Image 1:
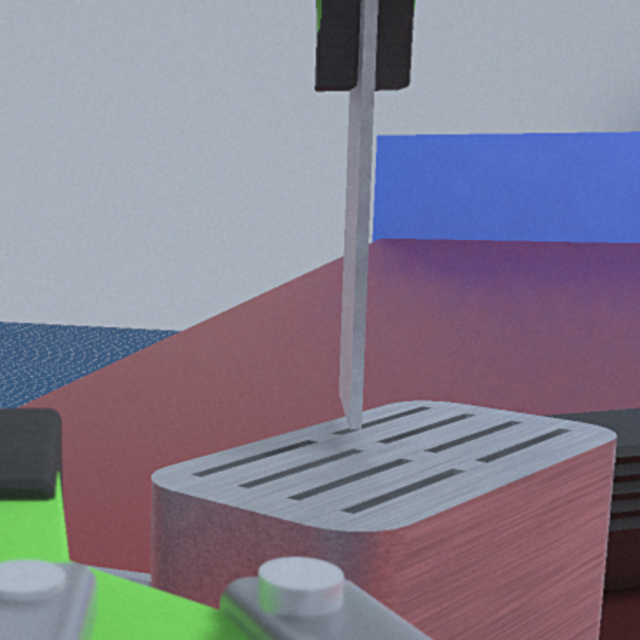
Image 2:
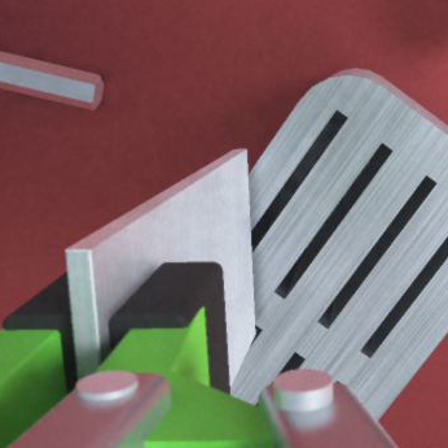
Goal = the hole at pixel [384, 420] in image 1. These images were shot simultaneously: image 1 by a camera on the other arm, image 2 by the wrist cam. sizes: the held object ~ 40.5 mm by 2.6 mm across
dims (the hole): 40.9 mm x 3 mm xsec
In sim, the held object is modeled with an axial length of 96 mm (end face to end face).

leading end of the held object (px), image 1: (349, 410)
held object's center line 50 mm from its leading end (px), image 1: (357, 192)
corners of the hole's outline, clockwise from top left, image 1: (330, 433), (422, 406), (433, 408), (341, 435)
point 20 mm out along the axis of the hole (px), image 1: (388, 337)
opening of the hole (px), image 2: (287, 191)
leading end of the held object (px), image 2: (245, 243)
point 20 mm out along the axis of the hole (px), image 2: (276, 208)
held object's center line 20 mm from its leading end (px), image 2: (228, 265)
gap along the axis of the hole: 4.3 mm
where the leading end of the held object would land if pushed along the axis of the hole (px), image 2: (248, 239)
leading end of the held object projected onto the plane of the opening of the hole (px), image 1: (348, 428)

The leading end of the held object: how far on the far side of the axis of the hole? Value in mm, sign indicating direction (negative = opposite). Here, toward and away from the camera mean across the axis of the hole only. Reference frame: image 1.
-11.2

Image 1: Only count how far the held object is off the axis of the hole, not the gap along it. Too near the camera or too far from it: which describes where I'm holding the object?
Too near the camera.

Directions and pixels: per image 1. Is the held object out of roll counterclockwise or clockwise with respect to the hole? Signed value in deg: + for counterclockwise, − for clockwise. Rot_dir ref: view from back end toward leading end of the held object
37

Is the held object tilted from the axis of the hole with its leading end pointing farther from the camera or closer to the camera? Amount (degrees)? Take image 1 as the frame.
closer, 1°

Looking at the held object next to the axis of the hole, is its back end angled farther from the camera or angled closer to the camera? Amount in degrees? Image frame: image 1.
farther, 1°
